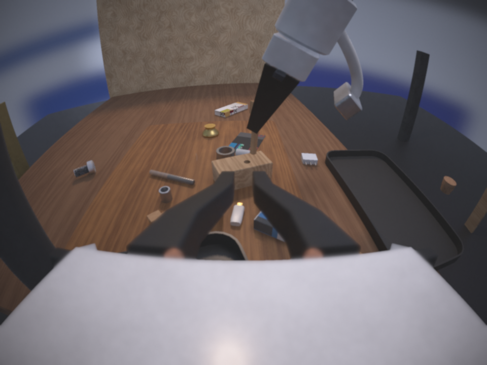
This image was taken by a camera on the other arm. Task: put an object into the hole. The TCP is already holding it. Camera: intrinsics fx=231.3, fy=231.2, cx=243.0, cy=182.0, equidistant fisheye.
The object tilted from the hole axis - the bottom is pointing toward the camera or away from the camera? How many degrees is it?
5° toward
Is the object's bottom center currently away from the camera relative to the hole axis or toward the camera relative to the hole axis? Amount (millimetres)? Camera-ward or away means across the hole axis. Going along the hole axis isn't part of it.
Can't tell exactly from this view: probably between 11.0 mm toward and 0.0 mm. A closer look or another angle would help.
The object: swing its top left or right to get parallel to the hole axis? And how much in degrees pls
4° left
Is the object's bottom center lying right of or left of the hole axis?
right
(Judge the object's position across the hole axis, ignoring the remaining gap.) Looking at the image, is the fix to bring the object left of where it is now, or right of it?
The fix is to bring it left.
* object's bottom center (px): (253, 153)
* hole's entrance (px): (247, 161)
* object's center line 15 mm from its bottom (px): (253, 143)
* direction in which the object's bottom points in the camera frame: [-0.07, 0.85, 0.53]
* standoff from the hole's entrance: 16.2 mm
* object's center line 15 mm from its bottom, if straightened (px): (253, 143)
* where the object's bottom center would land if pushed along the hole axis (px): (252, 164)
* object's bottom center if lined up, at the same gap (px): (247, 151)
